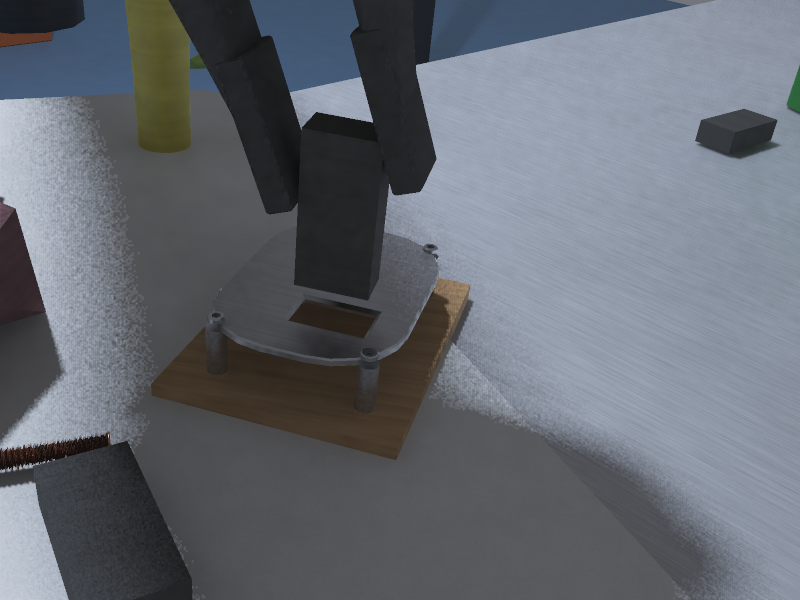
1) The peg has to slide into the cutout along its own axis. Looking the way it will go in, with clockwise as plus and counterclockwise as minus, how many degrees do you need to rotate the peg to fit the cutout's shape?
+3°
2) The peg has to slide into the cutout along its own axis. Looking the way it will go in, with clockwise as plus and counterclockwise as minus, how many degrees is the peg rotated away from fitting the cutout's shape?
-3°
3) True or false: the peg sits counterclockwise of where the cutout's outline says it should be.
True.
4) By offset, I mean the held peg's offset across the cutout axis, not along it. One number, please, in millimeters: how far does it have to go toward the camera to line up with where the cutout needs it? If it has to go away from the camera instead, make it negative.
+1.2 mm
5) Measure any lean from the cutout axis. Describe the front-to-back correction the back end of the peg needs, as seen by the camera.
Leaning away from the camera
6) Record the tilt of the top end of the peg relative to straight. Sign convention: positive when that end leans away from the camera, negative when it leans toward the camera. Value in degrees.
-2°
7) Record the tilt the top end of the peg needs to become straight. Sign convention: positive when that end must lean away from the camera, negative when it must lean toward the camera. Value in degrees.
2°
